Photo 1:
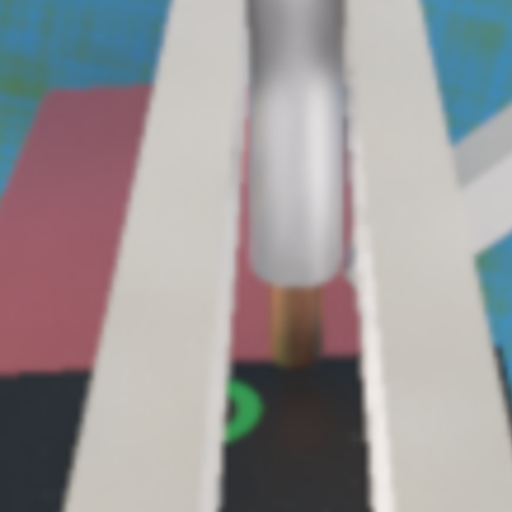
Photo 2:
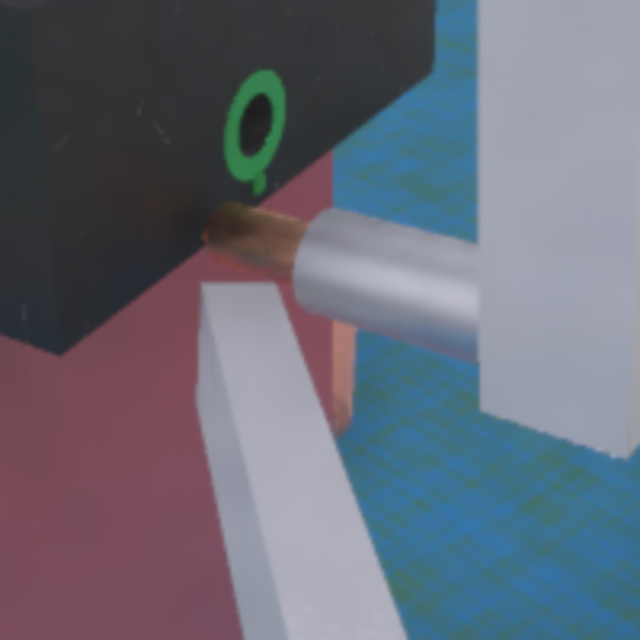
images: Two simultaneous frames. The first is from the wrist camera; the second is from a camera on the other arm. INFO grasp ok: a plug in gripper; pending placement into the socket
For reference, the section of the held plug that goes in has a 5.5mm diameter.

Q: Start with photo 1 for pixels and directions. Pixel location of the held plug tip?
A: (295, 356)
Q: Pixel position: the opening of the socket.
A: (207, 412)
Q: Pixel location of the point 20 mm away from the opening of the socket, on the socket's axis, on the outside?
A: (190, 224)
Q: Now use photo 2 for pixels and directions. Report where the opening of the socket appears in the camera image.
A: (255, 125)
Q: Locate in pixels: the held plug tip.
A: (217, 230)
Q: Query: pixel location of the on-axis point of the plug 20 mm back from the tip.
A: (420, 287)
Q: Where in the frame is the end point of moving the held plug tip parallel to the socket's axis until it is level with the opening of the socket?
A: (204, 226)
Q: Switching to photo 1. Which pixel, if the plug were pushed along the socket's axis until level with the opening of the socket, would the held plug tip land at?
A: (296, 368)
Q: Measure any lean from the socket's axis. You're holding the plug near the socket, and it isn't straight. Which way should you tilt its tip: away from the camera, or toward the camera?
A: toward
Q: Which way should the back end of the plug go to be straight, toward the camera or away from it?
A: Away from the camera, by 3°.
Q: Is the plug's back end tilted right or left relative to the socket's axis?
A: right
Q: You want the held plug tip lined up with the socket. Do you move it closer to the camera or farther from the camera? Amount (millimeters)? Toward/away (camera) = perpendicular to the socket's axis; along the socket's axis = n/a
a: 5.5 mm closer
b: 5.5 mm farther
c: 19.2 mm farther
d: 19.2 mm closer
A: a
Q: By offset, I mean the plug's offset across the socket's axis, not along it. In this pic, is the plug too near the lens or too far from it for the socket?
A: Too far
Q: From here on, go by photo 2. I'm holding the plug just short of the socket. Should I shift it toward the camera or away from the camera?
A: I should shift it away from the camera.
